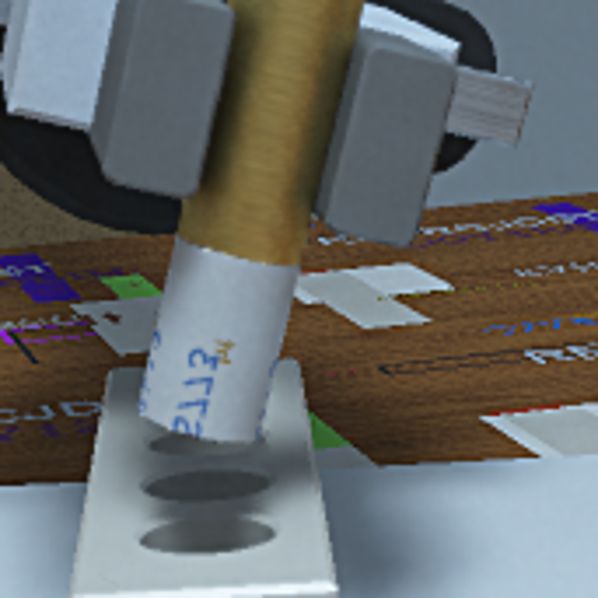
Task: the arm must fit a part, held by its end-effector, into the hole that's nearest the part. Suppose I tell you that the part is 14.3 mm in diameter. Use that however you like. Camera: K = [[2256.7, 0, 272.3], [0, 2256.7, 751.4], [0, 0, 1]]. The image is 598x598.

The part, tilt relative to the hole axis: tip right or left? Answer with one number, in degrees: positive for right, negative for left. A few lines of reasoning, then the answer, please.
Tip at x=198, y=425
30 mm back along its center line: x=259, y=164
If it were straight, that would be at x=181, y=157
The difference has a component of 77.0 px right
At about 9.11 px/mm, that's 77.0 / 9.11 = 8.5 mm
Its tail end leans asin(8.5 / 30) = 16° that way, so its tip points left
Final answer: -16
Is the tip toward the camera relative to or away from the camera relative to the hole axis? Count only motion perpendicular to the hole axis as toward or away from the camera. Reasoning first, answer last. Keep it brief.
Tip at x=198, y=425, hole at x=207, y=531
Gap along the axis ≈ 11.3 mm
Pushed straight in, it lands at x=204, y=520
Its miss has a component of 11.8 px away from the camera
Scale that way ≈ 2.5 px/mm
Offset = 11.8 / 2.5 = 4.7 mm
Final answer: Away
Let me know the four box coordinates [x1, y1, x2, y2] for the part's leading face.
[137, 405, 258, 445]
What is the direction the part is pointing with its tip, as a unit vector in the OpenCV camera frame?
[-0.23, 0.91, 0.35]
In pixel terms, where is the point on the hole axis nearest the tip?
x=201, y=435
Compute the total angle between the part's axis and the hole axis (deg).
16°
